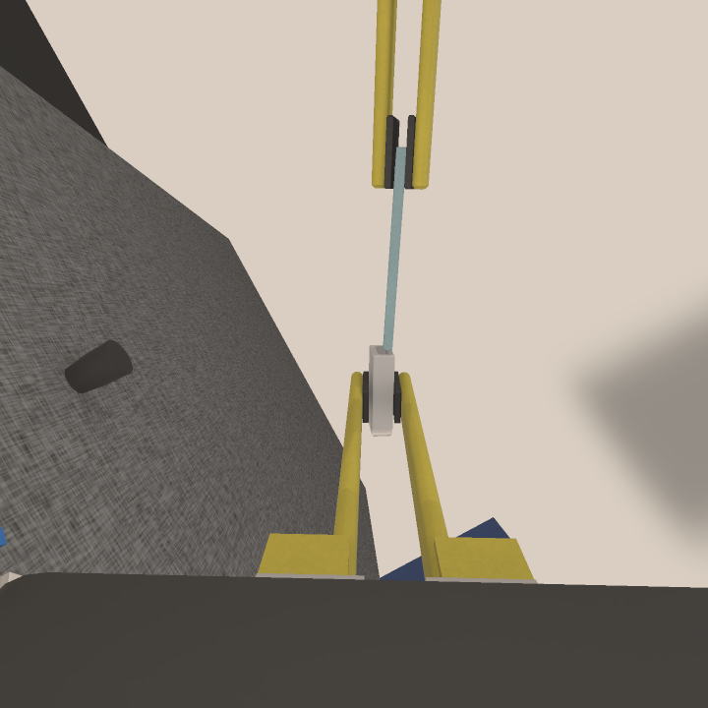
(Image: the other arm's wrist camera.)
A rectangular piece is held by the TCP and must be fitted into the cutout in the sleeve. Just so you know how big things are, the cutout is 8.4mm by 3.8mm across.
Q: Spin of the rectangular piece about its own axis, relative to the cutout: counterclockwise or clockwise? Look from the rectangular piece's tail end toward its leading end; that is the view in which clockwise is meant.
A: clockwise
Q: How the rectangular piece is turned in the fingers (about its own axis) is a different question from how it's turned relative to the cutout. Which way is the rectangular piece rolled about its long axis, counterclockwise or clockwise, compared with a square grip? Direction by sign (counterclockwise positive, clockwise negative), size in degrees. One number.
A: 9.4
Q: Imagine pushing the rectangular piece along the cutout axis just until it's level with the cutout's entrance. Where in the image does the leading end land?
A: [387, 349]
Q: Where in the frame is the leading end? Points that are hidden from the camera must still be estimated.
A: [387, 347]
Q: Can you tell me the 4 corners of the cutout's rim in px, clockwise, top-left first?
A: [374, 346], [385, 346], [389, 353], [377, 354]
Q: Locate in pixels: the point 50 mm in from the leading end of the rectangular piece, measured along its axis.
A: [398, 196]
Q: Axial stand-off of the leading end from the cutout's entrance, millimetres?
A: 1 mm
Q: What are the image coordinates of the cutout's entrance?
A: [381, 350]
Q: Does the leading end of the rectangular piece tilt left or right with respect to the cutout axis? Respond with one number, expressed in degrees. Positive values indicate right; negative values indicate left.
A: -2.4
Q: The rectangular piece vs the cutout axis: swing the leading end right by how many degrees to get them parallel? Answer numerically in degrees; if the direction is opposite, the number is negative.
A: 2.4
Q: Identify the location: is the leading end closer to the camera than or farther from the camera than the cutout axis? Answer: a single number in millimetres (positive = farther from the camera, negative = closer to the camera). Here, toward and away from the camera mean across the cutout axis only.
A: 0
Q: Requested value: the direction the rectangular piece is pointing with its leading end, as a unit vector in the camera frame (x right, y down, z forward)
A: [-0.05, 0.96, 0.28]
